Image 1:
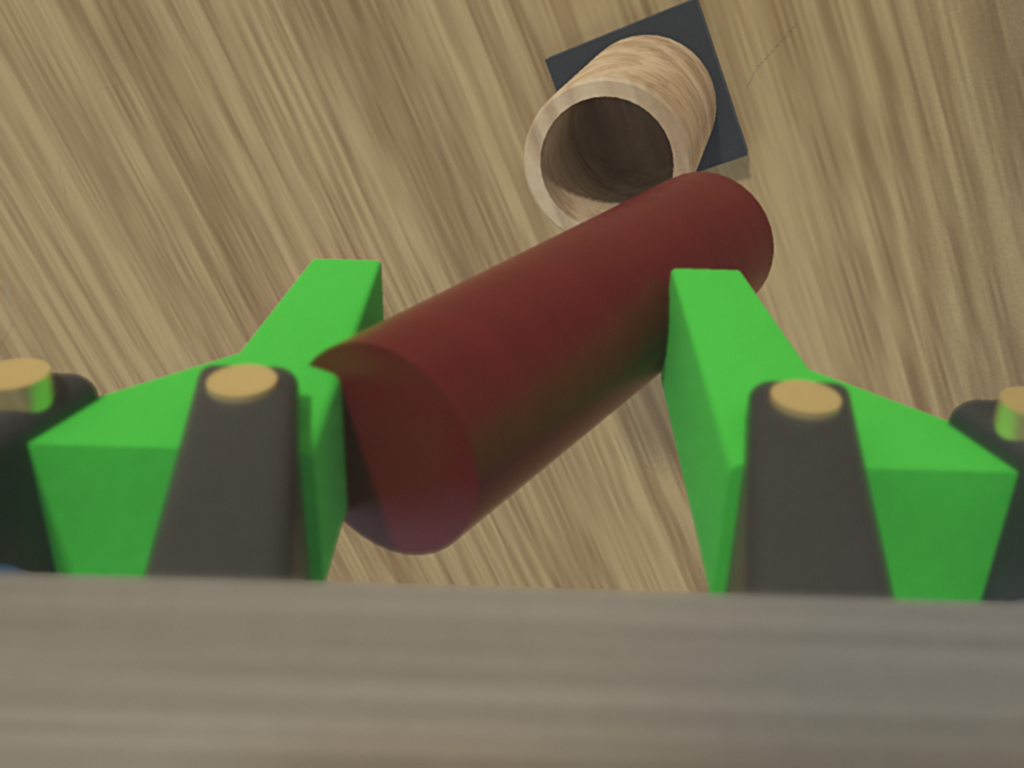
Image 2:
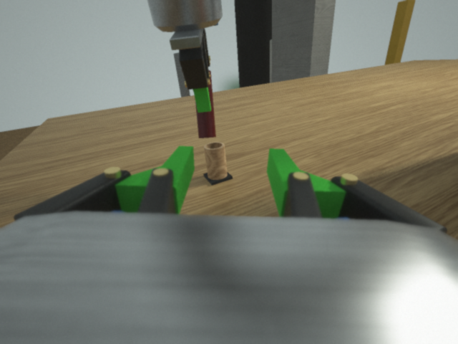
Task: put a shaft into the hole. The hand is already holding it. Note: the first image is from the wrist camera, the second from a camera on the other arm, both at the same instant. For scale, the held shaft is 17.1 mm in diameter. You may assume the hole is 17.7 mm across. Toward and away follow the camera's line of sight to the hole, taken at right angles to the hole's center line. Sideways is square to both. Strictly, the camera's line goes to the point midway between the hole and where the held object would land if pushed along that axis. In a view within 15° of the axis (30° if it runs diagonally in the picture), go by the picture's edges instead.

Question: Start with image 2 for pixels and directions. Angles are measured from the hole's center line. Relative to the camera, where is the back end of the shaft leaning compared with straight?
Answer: Away from the camera
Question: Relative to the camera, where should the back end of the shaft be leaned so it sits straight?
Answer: Toward the camera
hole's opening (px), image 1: (605, 164)
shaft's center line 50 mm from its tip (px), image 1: (462, 399)
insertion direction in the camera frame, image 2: [0.08, 0.88, 0.46]
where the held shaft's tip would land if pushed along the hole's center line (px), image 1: (714, 209)
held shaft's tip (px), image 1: (703, 243)
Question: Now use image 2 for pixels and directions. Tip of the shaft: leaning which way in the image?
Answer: Left
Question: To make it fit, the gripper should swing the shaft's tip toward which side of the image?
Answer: Right
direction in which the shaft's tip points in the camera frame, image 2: [0.07, 0.98, 0.17]
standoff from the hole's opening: 14 mm
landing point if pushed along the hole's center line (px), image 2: (209, 151)
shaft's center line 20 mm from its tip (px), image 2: (205, 116)
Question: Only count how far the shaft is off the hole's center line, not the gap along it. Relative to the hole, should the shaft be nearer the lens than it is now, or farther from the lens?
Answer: Farther
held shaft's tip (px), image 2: (207, 137)
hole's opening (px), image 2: (214, 145)
